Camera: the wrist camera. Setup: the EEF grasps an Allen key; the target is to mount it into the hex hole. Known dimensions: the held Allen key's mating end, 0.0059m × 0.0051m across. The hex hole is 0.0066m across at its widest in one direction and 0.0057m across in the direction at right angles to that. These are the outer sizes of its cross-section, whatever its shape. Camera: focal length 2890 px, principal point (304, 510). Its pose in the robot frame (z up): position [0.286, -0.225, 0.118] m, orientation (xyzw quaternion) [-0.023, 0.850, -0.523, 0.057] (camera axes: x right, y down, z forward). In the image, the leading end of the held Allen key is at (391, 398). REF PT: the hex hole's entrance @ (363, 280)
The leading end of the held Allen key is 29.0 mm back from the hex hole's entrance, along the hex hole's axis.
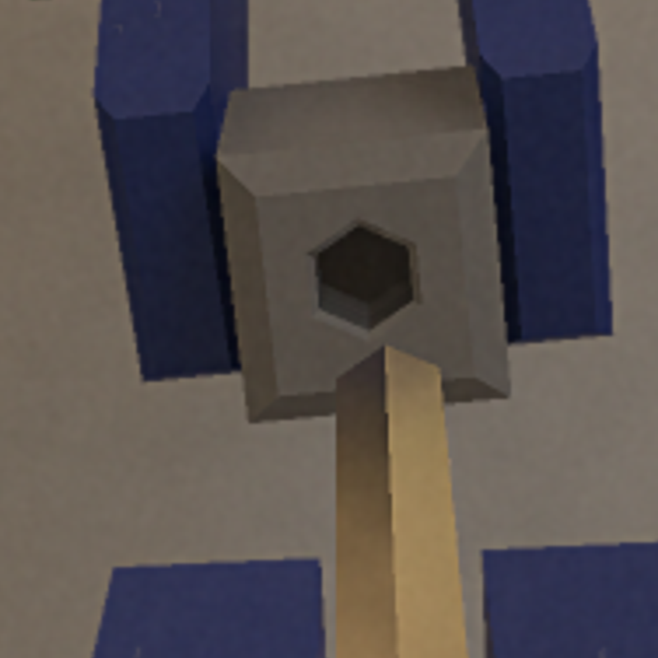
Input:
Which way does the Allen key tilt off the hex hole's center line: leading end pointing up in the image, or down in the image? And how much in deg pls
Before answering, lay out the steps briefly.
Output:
Leading end at (391, 398)
20 mm back along its center line: (398, 551)
If it were straight, that would be at (396, 528)
The difference has a component of 23.9 px down in the image
At about 21.66 px/mm, that's 23.9 / 21.66 = 1.1 mm
Its tail end leans asin(1.1 / 20) = 3° that way, so its leading end points up in the image
Final answer: Up, 3°
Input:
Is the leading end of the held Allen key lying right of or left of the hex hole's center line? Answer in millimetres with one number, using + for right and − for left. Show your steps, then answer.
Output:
Leading end at (391, 398), hex hole at (363, 280)
Gap along the axis ≈ 29.0 mm
Pushed straight in, it lands at (384, 260)
Its miss has a component of 20.9 px right
Scale that way ≈ 16.76 px/mm
Offset = 20.9 / 16.76 = 1.2 mm
Final answer: 1.2
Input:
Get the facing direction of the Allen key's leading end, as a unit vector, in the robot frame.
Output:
[0.09, -0.99, -0.09]
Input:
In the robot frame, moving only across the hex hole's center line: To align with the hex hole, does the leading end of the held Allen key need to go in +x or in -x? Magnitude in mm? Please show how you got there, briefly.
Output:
Move right ≈ -1.2 mm, along [-0.99, -0.08, -0.07]
Move down in the image ≈ 1.2 mm, along [0.06, 0.15, -0.99]
x: -1.2 × -0.99 + 1.2 × 0.06 = 1.3 mm
Final answer: +x, 1.3 mm
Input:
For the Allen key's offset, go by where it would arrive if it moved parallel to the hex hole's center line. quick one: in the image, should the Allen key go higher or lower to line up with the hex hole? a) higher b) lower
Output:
b
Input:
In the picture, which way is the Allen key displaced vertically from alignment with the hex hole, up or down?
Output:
Up
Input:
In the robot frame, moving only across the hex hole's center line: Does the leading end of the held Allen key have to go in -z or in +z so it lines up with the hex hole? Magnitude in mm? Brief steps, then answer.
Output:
Move right ≈ -1.2 mm, along [-0.99, -0.08, -0.07]
Move down in the image ≈ 1.2 mm, along [0.06, 0.15, -0.99]
z: -1.2 × -0.07 + 1.2 × -0.99 = -1.1 mm
Final answer: -z, 1.1 mm
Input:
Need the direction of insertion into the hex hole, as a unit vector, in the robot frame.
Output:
[0.09, -0.99, -0.14]
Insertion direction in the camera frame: [0.02, -0.32, 0.95]
